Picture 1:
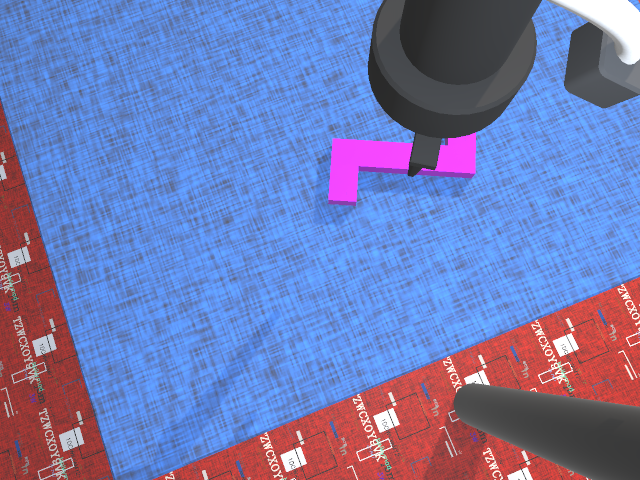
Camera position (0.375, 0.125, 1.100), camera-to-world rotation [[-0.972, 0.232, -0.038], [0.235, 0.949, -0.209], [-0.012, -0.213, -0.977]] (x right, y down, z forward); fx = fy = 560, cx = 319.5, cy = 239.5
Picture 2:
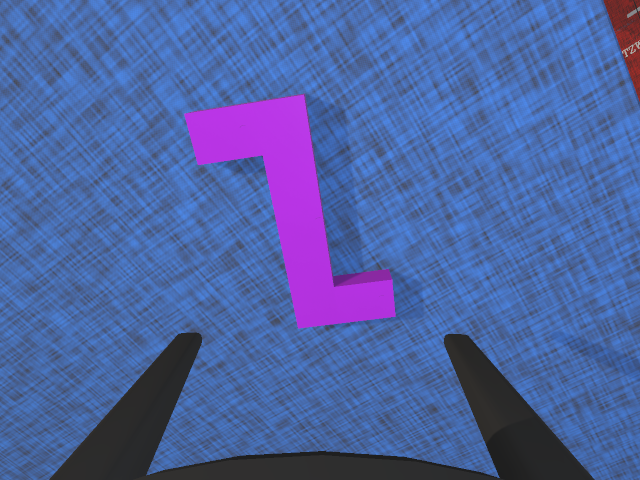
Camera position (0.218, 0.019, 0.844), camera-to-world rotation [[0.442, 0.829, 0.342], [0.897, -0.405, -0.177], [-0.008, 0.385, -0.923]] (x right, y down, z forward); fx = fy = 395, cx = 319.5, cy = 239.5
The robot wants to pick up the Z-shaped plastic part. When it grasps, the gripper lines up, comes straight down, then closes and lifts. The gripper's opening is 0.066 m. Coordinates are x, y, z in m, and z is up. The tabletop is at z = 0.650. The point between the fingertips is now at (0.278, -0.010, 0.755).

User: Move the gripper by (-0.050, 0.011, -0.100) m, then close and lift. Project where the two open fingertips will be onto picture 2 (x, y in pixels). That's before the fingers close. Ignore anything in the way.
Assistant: (224, 113) and (369, 113)

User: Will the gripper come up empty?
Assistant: Yes.
